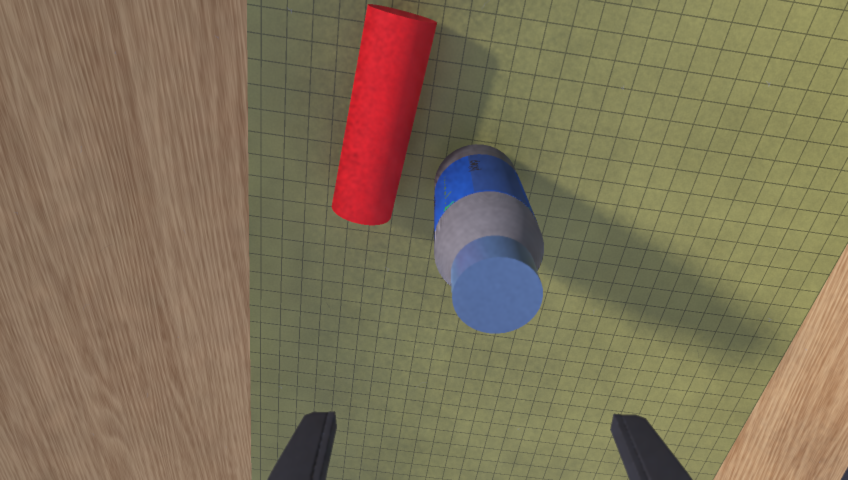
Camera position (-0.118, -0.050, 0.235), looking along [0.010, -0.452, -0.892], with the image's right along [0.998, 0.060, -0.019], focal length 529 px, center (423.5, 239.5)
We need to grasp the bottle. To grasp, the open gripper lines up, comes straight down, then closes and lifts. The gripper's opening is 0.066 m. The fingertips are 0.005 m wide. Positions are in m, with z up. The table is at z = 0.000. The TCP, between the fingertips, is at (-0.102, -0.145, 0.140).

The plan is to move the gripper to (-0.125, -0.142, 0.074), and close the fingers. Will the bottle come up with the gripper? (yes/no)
no

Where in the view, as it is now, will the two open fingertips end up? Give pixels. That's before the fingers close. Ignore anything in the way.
(304, 264) and (493, 264)

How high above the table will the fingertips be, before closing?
0.074 m
